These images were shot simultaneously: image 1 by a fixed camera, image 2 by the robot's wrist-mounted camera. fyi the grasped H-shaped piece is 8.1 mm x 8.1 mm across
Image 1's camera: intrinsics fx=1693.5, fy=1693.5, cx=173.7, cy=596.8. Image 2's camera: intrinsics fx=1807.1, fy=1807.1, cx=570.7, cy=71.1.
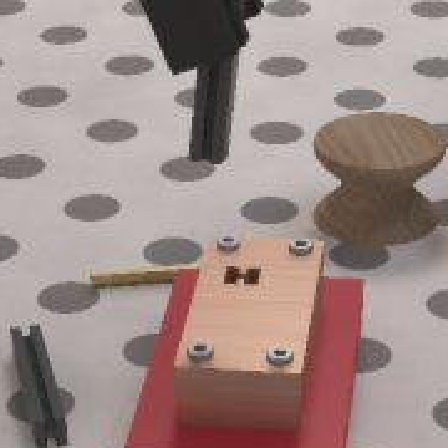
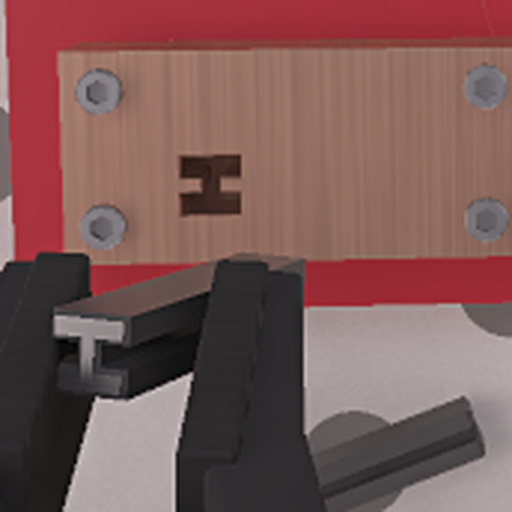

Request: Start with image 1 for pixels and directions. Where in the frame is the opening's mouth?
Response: (242, 275)

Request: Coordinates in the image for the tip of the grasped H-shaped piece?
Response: (207, 160)

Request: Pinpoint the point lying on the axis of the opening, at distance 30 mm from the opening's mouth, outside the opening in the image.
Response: (242, 165)

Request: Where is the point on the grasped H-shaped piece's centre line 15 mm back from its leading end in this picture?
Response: (215, 94)

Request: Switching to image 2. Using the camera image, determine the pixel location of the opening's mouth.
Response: (210, 185)

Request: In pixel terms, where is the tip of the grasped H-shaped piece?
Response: (273, 288)

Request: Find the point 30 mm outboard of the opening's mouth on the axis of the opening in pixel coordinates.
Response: (183, 225)

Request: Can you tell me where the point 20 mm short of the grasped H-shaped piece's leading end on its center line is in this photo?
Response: (205, 312)

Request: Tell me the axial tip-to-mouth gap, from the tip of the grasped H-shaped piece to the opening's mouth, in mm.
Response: 36

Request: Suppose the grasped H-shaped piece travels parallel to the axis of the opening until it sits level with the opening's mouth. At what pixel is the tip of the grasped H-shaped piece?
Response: (293, 231)

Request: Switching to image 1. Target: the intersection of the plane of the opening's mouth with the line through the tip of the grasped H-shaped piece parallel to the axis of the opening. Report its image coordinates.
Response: (210, 297)

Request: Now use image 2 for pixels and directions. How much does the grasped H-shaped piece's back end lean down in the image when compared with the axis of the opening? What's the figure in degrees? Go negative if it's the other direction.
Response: -5

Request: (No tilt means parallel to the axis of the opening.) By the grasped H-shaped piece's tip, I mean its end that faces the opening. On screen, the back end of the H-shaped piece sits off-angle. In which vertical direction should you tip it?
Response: Down

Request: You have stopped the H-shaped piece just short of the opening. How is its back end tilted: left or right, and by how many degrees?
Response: Left, 17°

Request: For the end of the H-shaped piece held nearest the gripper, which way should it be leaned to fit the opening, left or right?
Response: right

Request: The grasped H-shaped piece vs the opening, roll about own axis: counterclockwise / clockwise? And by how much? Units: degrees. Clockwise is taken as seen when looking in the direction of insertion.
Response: 4 degrees clockwise

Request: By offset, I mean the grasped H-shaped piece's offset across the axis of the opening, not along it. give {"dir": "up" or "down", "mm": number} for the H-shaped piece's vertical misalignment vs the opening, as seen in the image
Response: {"dir": "down", "mm": 7}

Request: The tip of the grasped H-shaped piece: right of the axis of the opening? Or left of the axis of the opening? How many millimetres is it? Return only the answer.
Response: 11 mm right

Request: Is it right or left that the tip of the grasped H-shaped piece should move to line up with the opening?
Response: Left

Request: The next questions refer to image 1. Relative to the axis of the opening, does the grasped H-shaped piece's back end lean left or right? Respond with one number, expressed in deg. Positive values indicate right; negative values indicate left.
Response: 7

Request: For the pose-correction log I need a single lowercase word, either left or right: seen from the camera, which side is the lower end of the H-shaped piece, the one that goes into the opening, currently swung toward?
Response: left

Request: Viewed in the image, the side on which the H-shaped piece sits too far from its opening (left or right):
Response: Left

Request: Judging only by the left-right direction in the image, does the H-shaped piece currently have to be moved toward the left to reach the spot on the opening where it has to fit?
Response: No
